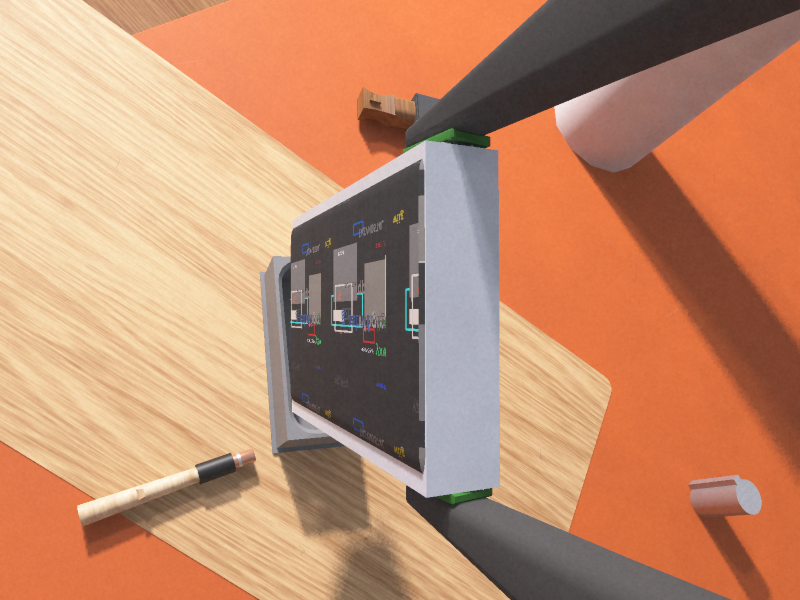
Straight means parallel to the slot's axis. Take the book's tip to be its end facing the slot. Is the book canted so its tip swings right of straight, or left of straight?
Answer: Left
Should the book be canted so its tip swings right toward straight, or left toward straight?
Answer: Right
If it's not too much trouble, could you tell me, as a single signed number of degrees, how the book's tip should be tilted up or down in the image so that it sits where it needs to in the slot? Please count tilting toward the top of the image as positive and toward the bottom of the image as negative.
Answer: -20°
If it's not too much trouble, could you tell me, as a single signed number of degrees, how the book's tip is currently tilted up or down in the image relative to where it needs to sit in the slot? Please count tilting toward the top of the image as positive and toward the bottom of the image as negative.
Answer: +20°
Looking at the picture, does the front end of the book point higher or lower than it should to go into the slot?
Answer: higher
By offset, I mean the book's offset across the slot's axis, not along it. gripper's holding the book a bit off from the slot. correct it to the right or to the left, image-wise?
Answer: to the right
